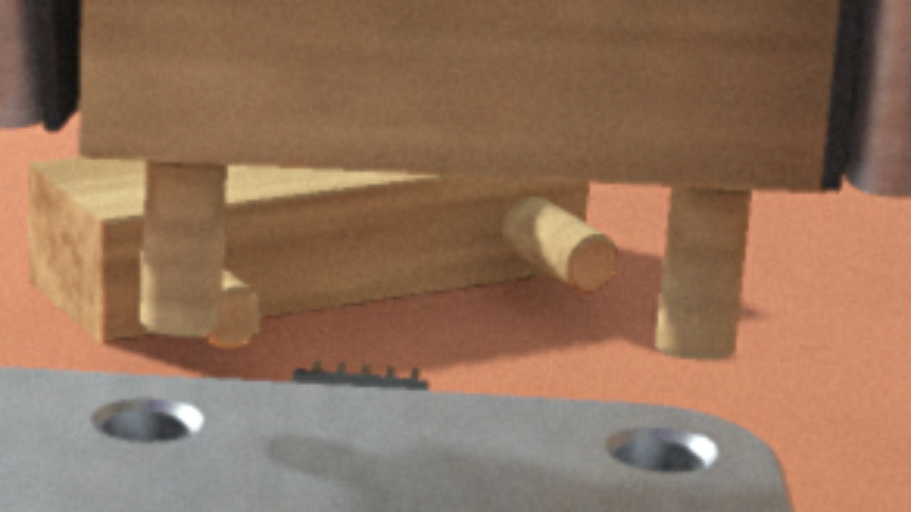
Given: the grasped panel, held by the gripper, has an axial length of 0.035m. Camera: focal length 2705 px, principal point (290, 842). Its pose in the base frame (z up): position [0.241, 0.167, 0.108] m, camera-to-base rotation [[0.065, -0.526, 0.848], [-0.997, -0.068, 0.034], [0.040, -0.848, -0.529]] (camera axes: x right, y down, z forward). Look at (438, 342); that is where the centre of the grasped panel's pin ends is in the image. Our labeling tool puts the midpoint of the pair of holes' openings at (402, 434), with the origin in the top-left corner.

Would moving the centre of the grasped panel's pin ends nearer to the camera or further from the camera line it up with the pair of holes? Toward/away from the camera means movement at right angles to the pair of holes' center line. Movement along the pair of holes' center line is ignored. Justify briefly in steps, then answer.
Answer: Leading end at (438, 342), pair of holes at (402, 434)
Gap along the axis ≈ 7.0 mm
Pushed straight in, it lands at (432, 419)
Its miss has a component of 17.6 px further from the camera
Scale that way ≈ 4.65 px/mm
Offset = 17.6 / 4.65 = 3.8 mm
So: nearer
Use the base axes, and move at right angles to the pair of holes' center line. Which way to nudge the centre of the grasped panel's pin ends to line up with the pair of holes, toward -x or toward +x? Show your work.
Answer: Move to the right ≈ -2.5 mm, along [0.00, -1.00, 0.00]
Move further from the camera ≈ -3.8 mm, along [1.00, 0.00, 0.00]
x: -2.5 × 0.0 + -3.8 × 1.0 = -3.8 mm
So: -x
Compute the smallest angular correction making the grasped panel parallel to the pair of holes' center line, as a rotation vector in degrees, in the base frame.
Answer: [0, -12, 0]
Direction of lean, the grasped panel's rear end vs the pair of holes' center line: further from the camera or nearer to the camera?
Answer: further
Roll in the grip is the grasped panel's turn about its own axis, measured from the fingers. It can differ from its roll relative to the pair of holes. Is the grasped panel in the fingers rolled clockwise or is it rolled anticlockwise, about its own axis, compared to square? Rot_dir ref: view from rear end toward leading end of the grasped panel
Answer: anticlockwise
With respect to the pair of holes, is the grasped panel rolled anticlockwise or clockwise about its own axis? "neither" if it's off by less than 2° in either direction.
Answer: anticlockwise
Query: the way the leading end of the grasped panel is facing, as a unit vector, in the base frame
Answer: [-0.21, 0.00, -0.98]
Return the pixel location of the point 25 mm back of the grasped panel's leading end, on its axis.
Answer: (459, 34)
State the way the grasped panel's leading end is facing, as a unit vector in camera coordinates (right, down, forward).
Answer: [-0.05, 0.94, 0.34]
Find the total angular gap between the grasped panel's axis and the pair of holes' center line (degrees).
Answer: 12°
